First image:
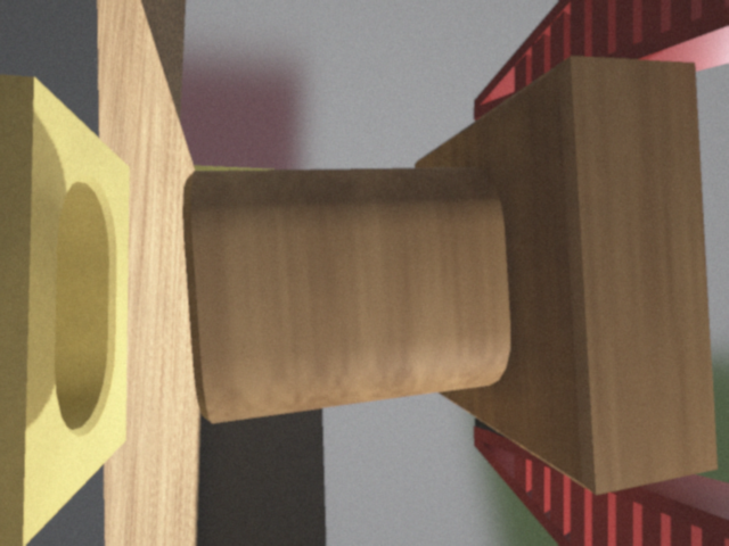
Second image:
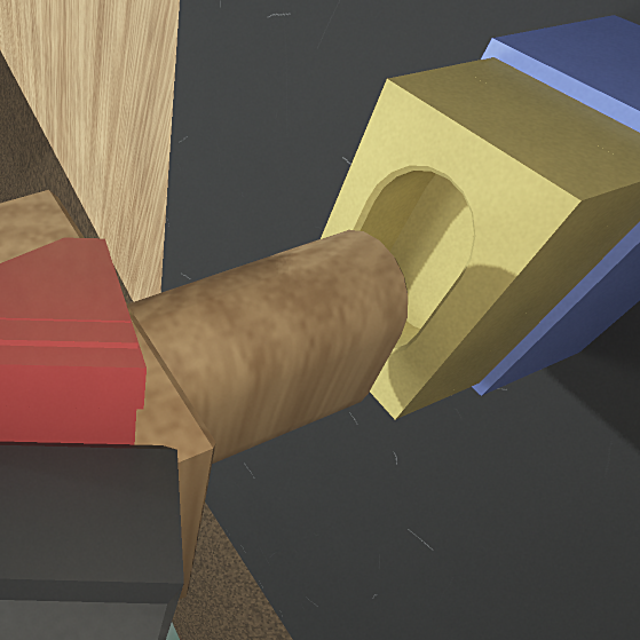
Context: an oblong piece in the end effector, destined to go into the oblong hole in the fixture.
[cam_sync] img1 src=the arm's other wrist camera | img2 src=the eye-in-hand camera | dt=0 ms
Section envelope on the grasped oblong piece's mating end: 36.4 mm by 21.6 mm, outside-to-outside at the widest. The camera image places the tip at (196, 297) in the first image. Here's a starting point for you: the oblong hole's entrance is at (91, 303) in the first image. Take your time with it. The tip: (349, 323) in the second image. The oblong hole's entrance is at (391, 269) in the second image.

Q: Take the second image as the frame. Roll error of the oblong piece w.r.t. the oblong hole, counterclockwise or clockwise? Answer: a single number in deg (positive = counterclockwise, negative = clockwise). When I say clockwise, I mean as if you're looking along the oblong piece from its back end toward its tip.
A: 3

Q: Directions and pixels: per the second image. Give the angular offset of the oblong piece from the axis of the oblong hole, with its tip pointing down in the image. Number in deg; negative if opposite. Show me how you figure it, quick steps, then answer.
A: Tip at (349, 323)
30 mm back along its center line: (203, 378)
If it were straight, that would be at (207, 374)
The difference has a component of 3.5 px down in the image
At about 5.89 px/mm, that's 3.5 / 5.89 = 0.6 mm
Its back end leans asin(0.6 / 30) = 1° that way, so its tip points up in the image
Answer: -1

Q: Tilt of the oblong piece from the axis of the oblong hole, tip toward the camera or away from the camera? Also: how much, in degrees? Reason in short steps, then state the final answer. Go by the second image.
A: If it were straight, the oblong piece would be seen about 49° from end-on
It's seen about 53° from end-on
Its back end leans 53 - 49 = 4° away from the camera, so its tip points toward the camera
Answer: Toward, 4°

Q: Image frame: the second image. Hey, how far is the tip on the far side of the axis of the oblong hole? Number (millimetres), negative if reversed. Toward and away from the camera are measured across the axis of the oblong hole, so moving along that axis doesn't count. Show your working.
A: The second image: tip at (349, 323), oblong hole at (391, 269)
The first image: tip at (196, 297), oblong hole at (91, 303)
Let g be the gap along the axis, d the offset away from the second image's camera, and s the offset downward in the second image
s ≈ 7.0 mm
In the second image it looks 8.7 mm out along the axis: 0.7 g + 0.71 d - 0.03 s = 8.7
In the first image it looks -0.8 mm across the axis (down is positive): -0.83 d - 0.56 s = -0.8
Solving: g = 16.5 mm, d = -3.8 mm
Answer: -3.8
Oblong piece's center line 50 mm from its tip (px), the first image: (504, 273)
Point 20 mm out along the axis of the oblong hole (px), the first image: (225, 301)
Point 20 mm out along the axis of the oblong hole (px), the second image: (309, 297)
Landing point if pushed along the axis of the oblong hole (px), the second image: (417, 299)
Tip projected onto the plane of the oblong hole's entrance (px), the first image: (70, 298)
